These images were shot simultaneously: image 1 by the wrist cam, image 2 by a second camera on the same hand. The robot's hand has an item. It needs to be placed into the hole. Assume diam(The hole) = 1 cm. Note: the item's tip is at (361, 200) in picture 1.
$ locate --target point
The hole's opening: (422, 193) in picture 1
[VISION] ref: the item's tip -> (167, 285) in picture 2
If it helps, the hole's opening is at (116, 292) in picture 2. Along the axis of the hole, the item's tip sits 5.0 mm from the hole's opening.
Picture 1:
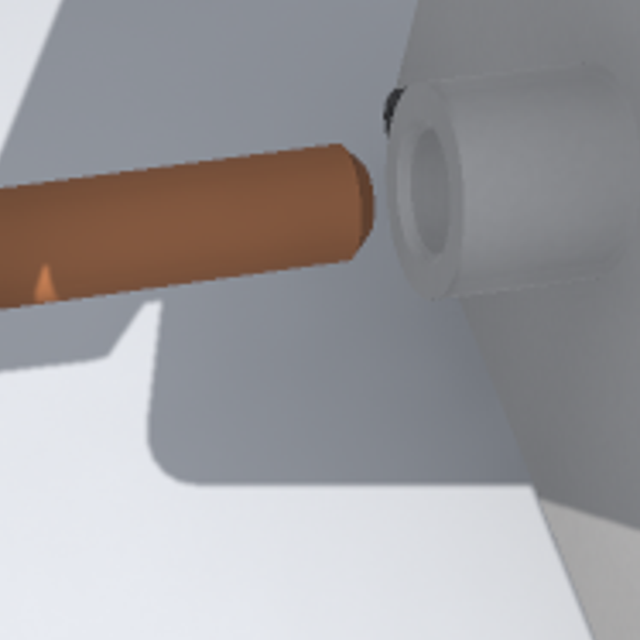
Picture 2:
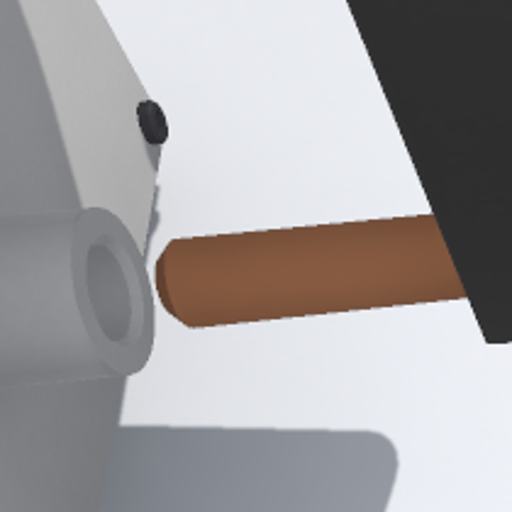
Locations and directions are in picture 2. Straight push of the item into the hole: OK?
Yes. It's lined up and straight, so guide it straight in.
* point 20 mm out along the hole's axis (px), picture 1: (177, 224)
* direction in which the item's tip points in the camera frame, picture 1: [0.98, -0.15, 0.09]
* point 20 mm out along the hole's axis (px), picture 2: (318, 272)
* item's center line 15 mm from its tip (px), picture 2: (318, 270)
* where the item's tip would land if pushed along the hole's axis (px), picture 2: (115, 290)
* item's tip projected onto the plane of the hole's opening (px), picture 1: (422, 192)
